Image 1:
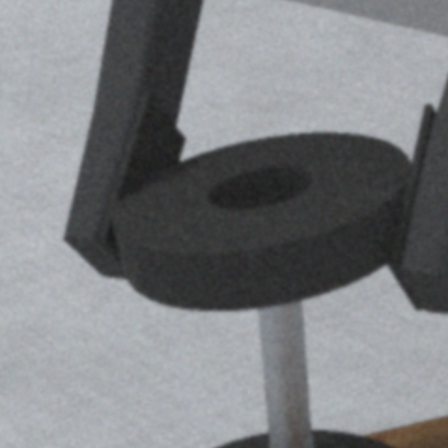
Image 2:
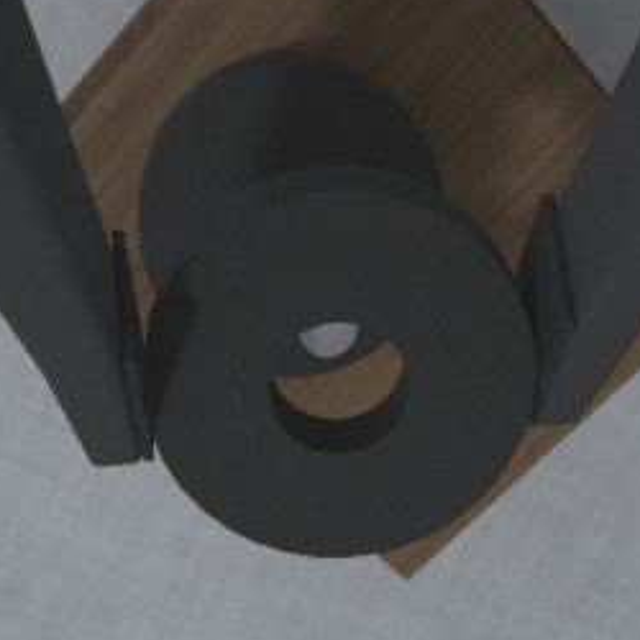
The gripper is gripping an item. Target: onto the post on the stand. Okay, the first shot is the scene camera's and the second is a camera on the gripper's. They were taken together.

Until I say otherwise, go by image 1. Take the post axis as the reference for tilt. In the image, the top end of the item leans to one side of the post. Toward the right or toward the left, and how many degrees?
Toward the left, 6°
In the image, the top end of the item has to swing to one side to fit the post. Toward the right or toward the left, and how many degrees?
Toward the right, 6°
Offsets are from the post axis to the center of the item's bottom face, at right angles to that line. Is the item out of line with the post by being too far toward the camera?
Yes
